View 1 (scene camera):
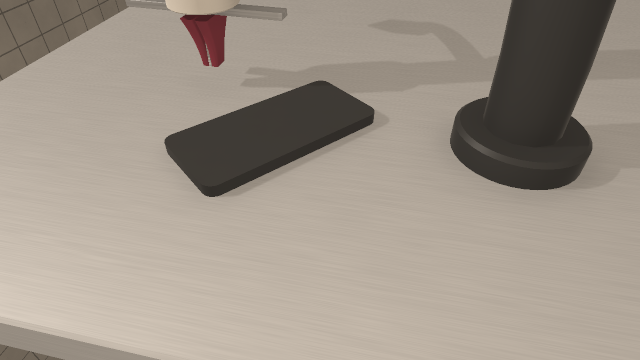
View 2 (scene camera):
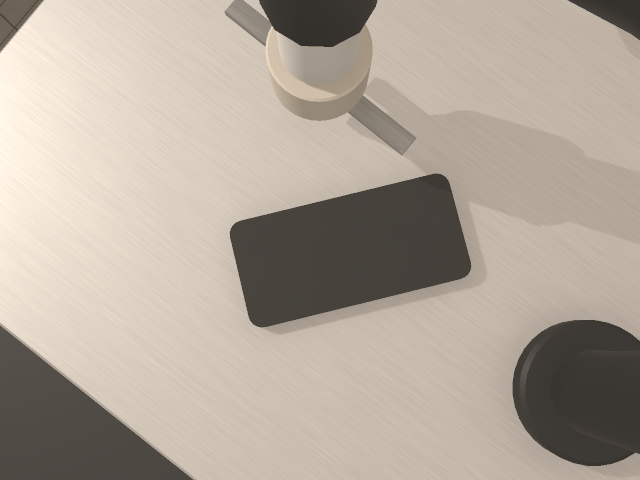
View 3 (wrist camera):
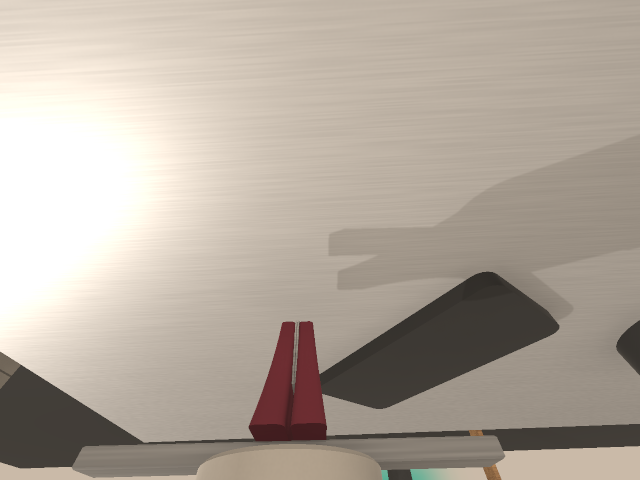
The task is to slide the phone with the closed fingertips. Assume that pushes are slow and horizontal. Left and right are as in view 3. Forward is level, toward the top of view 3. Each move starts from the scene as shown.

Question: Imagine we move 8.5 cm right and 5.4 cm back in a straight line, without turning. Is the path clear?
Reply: Yes

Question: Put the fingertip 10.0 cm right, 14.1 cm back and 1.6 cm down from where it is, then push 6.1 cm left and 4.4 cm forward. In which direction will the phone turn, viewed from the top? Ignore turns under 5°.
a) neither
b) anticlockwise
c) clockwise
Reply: c

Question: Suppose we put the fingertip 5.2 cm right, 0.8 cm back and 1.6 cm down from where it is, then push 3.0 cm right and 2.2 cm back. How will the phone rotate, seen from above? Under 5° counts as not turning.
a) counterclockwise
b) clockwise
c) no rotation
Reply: b
